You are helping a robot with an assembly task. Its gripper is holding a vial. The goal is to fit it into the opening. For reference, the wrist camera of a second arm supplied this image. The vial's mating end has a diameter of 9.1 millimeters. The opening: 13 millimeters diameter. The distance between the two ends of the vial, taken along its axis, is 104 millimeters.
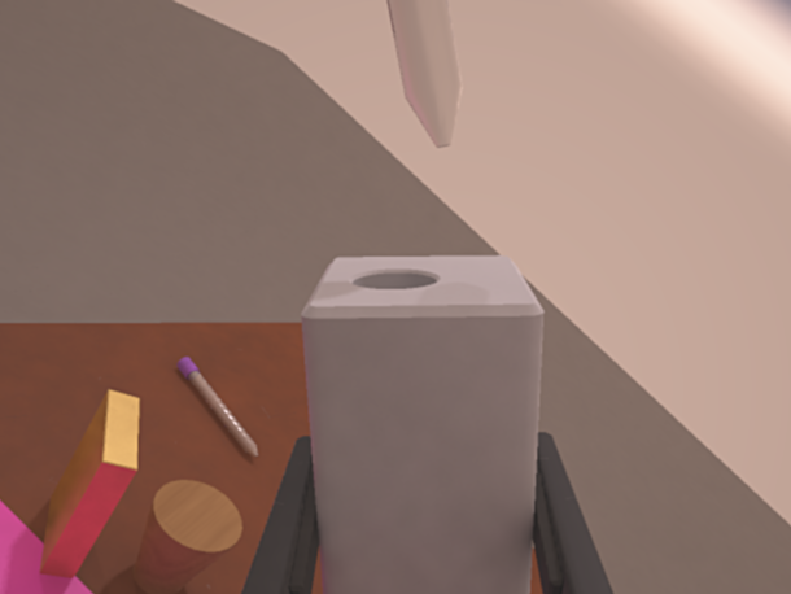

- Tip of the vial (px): (443, 146)
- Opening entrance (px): (394, 278)
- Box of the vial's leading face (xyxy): [436, 144, 450, 147]
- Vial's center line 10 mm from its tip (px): (431, 79)
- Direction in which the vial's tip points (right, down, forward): [0.19, 0.96, 0.20]
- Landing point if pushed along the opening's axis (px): (444, 264)
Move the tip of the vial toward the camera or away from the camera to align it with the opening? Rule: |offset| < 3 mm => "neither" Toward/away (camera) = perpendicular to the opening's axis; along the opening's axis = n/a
Toward
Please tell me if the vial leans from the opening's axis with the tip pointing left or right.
Right
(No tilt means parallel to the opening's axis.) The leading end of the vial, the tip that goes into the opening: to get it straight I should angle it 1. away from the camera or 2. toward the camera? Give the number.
1
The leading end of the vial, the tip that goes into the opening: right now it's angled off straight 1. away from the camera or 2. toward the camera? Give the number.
2
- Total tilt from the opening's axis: 14°
